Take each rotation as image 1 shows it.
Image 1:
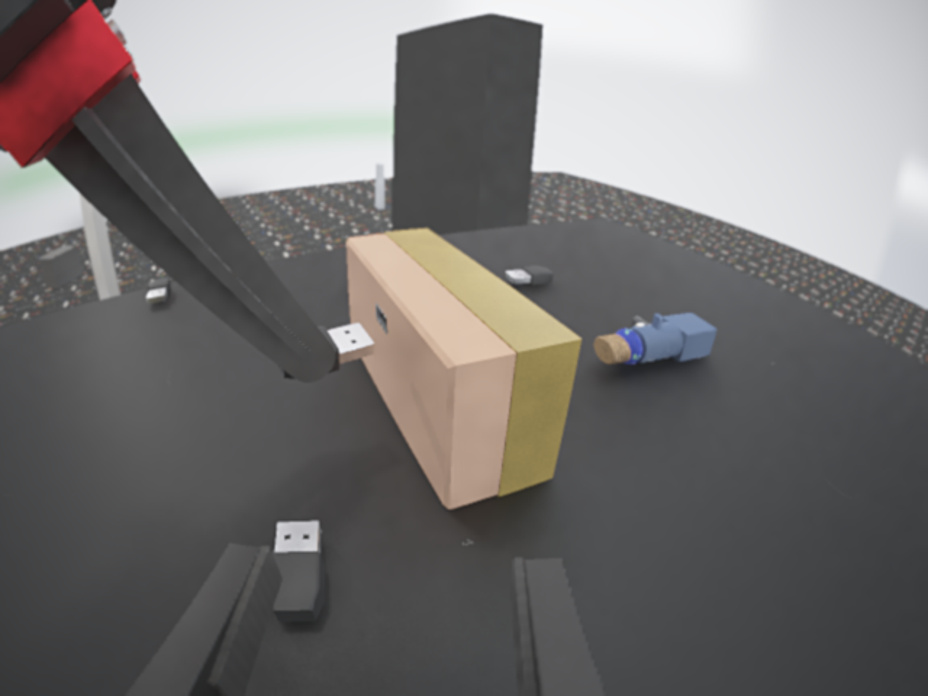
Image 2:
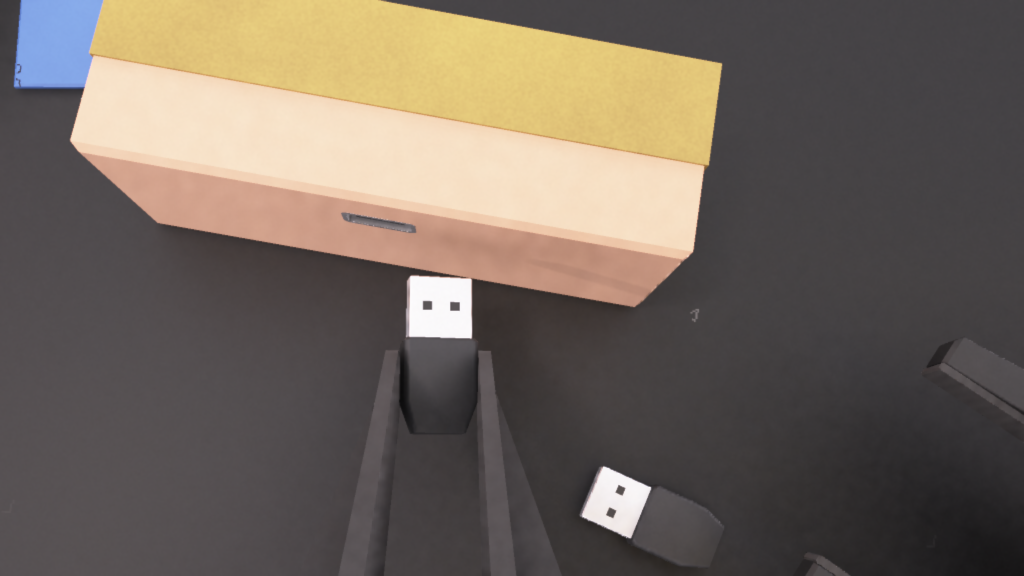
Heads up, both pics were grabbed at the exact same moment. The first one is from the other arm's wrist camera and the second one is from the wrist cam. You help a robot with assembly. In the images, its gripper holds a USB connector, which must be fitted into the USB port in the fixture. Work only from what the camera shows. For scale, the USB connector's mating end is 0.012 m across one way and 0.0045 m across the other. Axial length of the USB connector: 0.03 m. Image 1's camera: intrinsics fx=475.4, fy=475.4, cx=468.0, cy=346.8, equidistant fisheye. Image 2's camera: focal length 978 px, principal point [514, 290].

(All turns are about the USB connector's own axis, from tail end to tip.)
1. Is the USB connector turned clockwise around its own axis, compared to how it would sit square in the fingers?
yes
